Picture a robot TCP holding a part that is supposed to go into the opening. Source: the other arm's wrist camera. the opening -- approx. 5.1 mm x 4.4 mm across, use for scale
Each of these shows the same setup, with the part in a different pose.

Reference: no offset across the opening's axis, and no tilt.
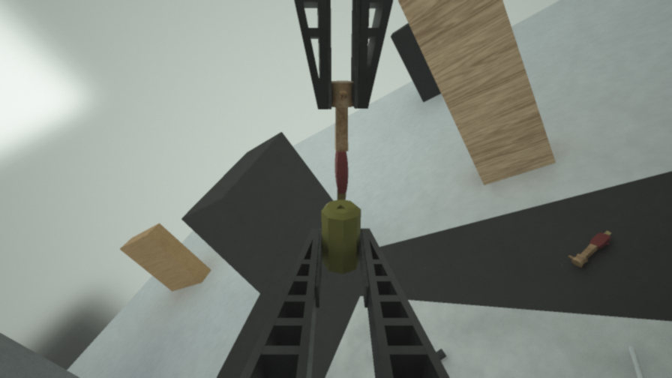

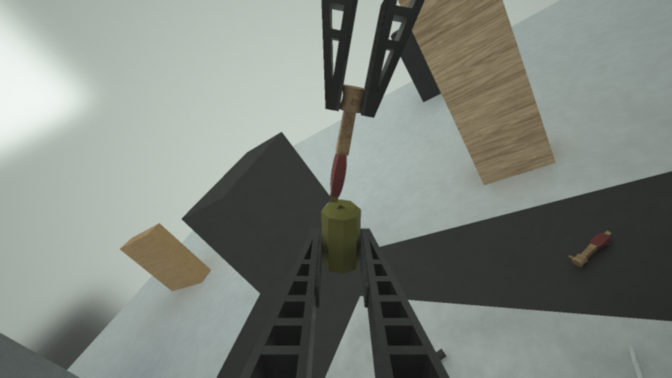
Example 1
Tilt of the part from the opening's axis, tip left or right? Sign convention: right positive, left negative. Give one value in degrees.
-10
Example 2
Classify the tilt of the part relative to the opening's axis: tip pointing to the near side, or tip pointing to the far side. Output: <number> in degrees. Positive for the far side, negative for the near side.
-1
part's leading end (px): (332, 201)
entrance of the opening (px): (341, 207)
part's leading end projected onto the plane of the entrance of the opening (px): (332, 207)
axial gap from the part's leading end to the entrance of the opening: 3.5 mm

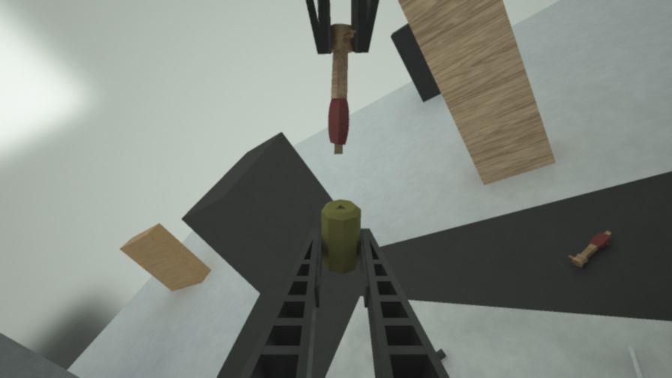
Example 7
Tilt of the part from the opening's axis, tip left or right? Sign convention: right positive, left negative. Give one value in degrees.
-2
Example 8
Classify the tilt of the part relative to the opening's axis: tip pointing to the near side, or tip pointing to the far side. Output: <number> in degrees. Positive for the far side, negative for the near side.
-9
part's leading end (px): (337, 153)
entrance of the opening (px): (341, 207)
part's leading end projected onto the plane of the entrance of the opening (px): (337, 202)
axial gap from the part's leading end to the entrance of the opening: 26.6 mm

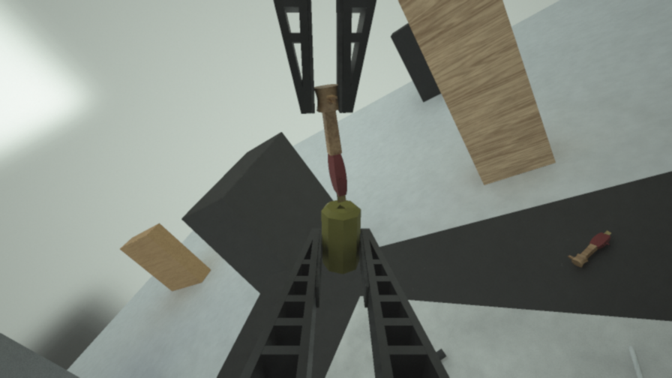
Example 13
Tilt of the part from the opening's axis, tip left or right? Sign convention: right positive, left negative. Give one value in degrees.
7
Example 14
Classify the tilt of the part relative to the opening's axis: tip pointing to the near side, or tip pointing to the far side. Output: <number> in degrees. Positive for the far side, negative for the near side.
1
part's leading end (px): (341, 201)
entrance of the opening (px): (341, 207)
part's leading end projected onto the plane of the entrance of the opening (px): (341, 207)
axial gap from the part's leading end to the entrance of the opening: 3.6 mm
